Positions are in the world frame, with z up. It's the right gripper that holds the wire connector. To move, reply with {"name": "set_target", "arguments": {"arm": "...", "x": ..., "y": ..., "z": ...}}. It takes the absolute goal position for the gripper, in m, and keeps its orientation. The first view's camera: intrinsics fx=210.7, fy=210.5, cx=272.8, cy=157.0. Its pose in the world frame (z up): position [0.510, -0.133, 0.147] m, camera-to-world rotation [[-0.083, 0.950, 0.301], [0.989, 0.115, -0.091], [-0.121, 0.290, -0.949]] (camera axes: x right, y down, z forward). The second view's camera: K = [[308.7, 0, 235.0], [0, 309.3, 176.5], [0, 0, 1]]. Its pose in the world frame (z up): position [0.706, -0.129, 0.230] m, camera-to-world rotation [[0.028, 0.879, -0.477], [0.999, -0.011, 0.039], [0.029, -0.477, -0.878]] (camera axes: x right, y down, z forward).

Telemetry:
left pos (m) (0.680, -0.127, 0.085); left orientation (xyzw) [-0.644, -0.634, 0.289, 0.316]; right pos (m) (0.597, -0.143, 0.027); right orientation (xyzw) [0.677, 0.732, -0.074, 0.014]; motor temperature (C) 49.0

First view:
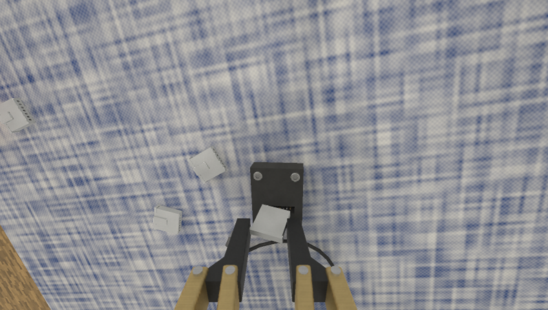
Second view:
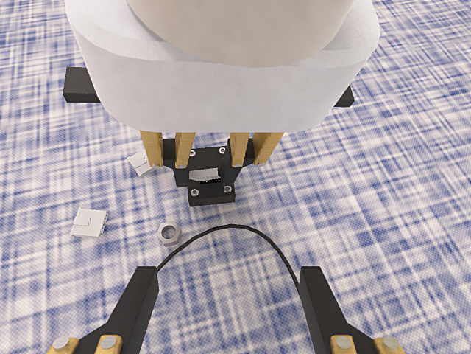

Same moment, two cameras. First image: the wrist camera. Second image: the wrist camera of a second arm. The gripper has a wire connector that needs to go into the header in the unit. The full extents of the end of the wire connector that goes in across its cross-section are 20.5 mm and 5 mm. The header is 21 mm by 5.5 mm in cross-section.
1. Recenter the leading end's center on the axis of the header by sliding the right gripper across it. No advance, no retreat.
{"name": "set_target", "arguments": {"arm": "right", "x": 0.598, "y": -0.141, "z": 0.027}}
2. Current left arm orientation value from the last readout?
[-0.644, -0.634, 0.289, 0.316]
